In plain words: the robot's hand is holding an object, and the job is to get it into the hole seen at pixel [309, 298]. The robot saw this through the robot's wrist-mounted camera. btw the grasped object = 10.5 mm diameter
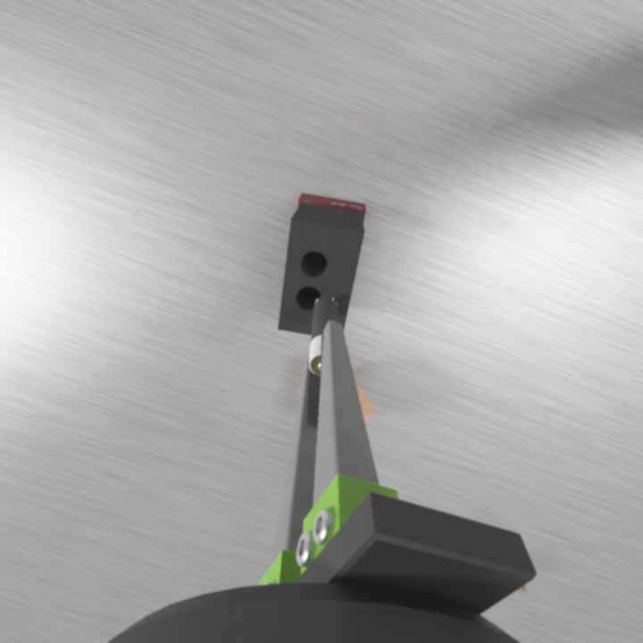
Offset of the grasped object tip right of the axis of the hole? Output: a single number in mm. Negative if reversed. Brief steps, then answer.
Tip at [325, 305], hole at [309, 298]
Gap along the axis ≈ 3.8 mm
Pushed straight in, it lands at [326, 302]
Its miss has a component of 17.6 px right
Scale that way ≈ 2.18 px/mm
Offset = 17.6 / 2.18 = 8.1 mm
Final answer: +8.1
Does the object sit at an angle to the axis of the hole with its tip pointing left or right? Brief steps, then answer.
Tip at [325, 305]
10 mm back along its center line: [325, 317]
If it were straight, that would be at [324, 315]
The difference has a component of 1.2 px right
At about 2.33 px/mm, that's 1.2 / 2.33 = 0.5 mm
Its rear end leans asin(0.5 / 10) = 3° that way, so its tip points left
Final answer: left
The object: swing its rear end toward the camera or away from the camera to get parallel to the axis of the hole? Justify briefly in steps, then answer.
Tip at [325, 305]
10 mm back along its center line: [325, 317]
If it were straight, that would be at [324, 315]
The difference has a component of 1.4 px away from the camera
At about 2.09 px/mm, that's 1.4 / 2.09 = 0.7 mm
Its rear end leans asin(0.7 / 10) = 4° that way, so its tip points toward the camera
Final answer: toward
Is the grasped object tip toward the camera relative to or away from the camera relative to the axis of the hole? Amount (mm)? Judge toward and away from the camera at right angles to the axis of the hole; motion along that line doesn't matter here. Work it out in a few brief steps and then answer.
Tip at [325, 305], hole at [309, 298]
Gap along the axis ≈ 3.8 mm
Pushed straight in, it lands at [326, 302]
Its miss has a component of 0.2 px away from the camera
Scale that way ≈ 1.99 px/mm
Offset = 0.2 / 1.99 = 0.1 mm
Final answer: away, 0.1 mm
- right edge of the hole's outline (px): [321, 301]
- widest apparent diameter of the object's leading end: 22 px
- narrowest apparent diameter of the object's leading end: 19 px
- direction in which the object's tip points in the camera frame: [0.03, -0.52, 0.86]
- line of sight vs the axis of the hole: 24 degrees
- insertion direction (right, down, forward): [0.07, -0.45, 0.89]
